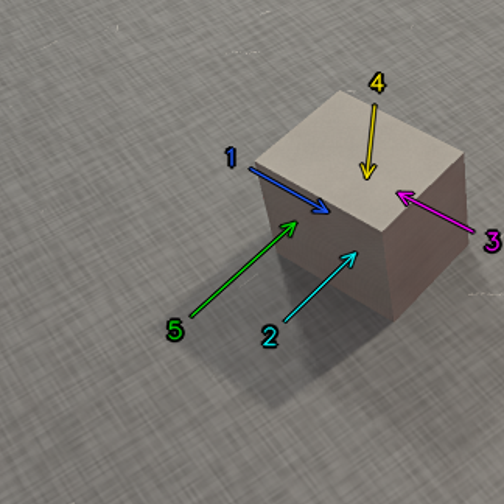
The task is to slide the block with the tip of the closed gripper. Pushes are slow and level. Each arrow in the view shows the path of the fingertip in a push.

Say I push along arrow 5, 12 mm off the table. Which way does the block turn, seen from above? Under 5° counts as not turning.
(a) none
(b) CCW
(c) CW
c
